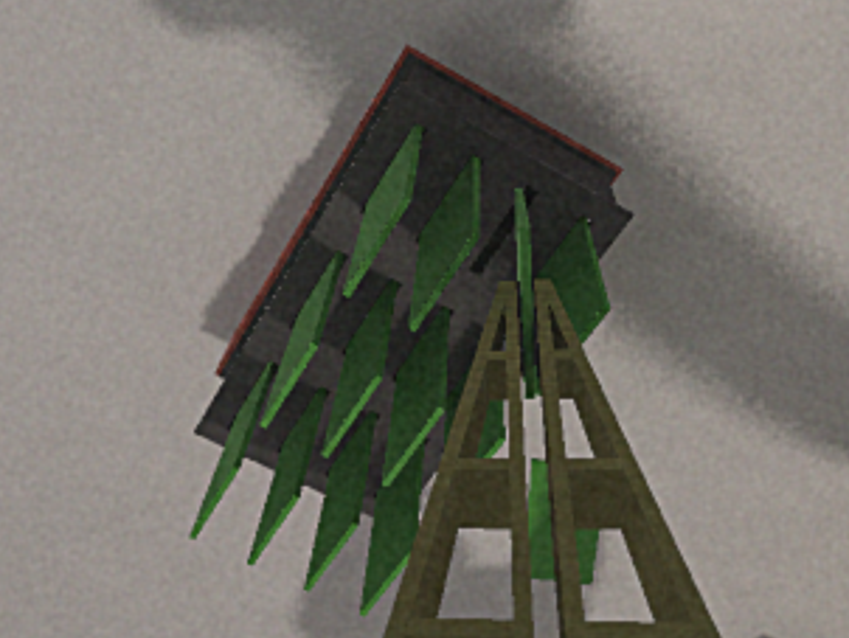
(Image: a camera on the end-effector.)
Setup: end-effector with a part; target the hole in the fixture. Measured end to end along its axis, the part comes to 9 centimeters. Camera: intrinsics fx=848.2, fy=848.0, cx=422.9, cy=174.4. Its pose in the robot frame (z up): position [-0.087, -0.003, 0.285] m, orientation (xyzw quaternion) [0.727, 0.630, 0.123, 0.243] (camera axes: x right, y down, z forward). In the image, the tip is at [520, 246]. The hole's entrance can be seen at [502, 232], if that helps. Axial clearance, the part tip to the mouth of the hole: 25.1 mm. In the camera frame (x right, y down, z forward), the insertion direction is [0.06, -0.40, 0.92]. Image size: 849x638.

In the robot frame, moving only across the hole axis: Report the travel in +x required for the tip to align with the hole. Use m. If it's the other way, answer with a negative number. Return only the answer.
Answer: 0.0072

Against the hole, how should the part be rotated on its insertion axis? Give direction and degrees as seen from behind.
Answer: Clockwise 34°

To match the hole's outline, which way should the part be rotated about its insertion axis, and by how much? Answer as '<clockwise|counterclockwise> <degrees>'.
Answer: clockwise 34

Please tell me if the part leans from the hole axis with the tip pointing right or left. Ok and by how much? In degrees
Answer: 0°

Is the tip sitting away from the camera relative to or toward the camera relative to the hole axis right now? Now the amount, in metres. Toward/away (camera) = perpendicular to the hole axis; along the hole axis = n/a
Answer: 0.0076 m toward

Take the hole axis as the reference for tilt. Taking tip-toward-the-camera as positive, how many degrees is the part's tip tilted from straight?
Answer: -19 degrees

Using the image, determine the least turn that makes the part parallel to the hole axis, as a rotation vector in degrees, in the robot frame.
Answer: [1, 19, -2]

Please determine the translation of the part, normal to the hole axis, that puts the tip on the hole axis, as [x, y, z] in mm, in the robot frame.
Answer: [7.2, -5.7, 1.3]

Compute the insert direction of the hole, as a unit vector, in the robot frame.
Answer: [0.11, -0.09, -0.99]

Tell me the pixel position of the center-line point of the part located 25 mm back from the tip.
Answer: [521, 259]

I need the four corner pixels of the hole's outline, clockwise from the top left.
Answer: [527, 186], [537, 192], [478, 275], [469, 270]

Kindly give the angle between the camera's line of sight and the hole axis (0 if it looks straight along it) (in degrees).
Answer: 27

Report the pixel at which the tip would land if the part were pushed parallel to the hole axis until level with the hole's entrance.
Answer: [516, 211]

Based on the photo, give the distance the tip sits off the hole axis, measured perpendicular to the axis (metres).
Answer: 0.0093
